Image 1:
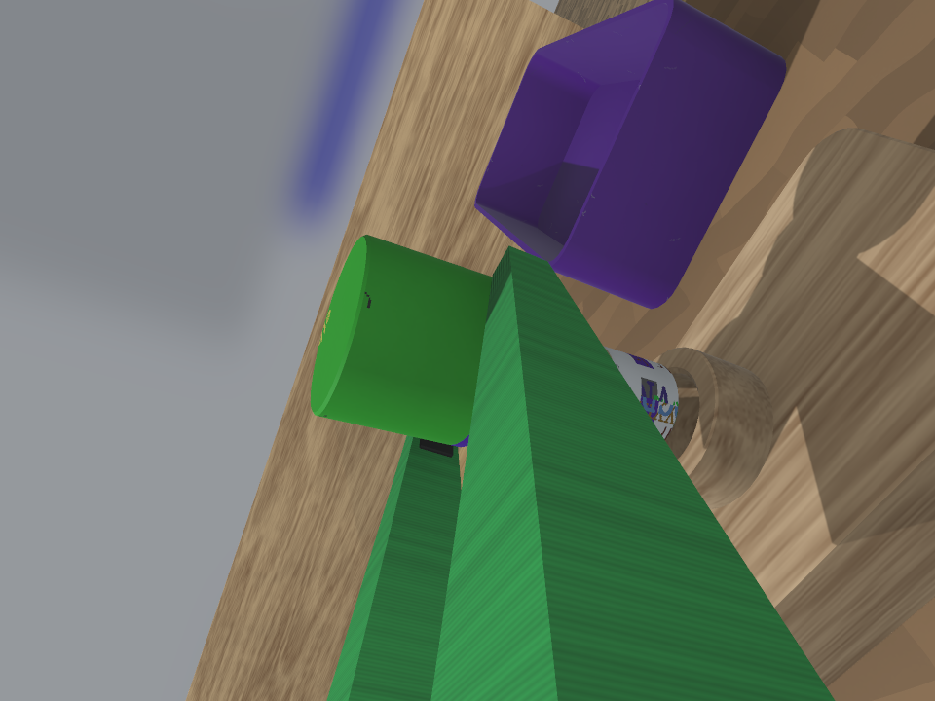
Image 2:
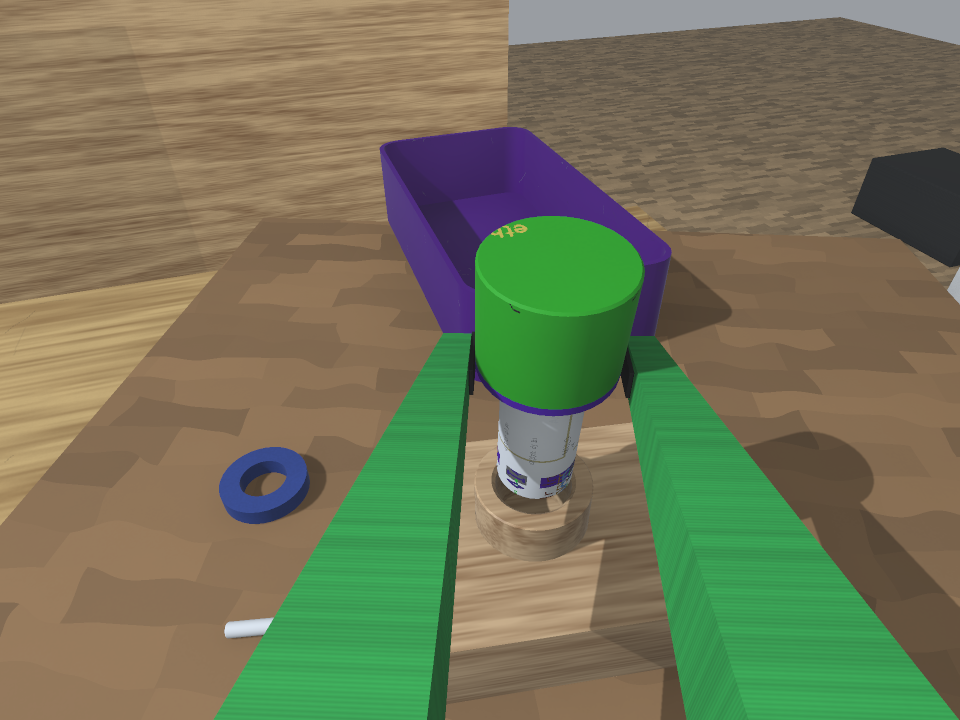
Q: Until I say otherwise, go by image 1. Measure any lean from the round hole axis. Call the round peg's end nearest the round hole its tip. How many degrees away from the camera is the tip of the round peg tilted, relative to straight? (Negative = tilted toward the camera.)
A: 5.6°
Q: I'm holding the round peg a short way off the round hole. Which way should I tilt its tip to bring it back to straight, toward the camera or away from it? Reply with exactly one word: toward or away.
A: toward
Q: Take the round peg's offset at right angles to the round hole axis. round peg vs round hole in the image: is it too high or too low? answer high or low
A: high
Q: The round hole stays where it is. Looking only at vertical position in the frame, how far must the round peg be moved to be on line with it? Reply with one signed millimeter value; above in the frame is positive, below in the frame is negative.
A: -1 mm
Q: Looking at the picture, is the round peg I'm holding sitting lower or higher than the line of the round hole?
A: higher
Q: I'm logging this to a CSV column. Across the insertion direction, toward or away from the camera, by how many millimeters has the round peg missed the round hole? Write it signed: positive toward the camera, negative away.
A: -1
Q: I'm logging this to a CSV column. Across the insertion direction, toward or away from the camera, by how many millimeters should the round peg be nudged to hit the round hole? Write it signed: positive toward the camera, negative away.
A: 1
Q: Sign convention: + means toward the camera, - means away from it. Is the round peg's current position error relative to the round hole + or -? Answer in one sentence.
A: The error is -.
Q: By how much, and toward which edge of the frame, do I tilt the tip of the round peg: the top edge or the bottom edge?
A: 2.5° toward the bottom edge
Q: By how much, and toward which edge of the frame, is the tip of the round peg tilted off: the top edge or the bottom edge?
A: 2.5° toward the top edge
